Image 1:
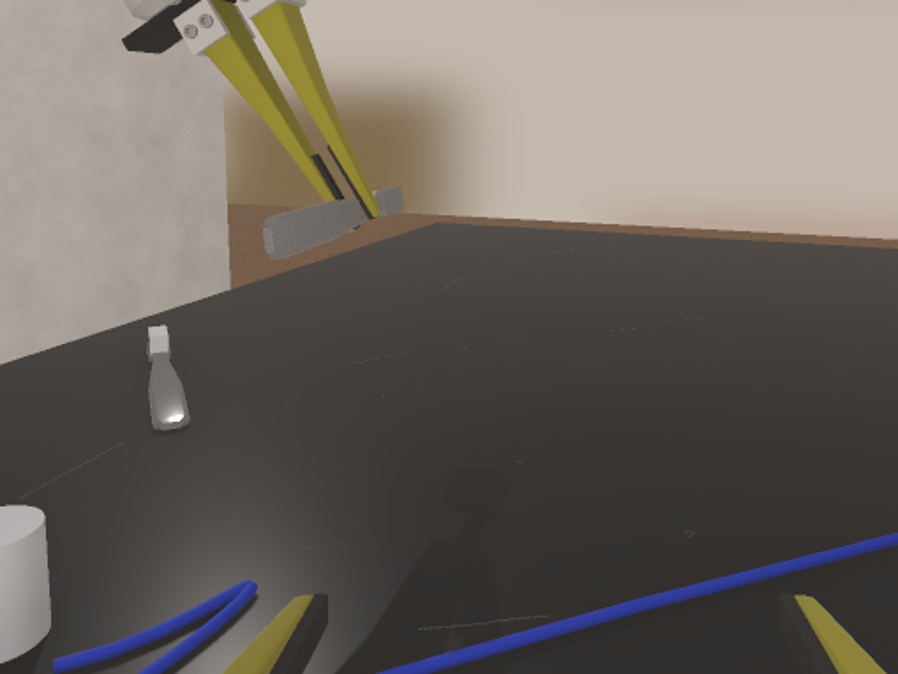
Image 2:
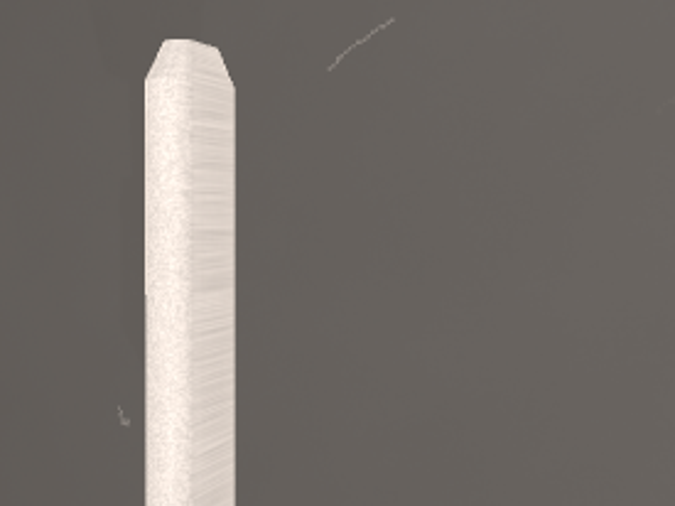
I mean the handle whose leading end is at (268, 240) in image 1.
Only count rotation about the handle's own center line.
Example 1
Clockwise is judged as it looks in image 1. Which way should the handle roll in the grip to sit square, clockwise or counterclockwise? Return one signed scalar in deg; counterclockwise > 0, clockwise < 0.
24
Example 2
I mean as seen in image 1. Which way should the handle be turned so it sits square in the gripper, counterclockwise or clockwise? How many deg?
Counterclockwise, 24°
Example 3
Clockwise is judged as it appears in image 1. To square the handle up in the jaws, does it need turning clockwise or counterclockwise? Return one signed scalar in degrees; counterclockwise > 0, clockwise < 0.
24
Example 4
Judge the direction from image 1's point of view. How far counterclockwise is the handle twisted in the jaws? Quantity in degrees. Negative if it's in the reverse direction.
-24
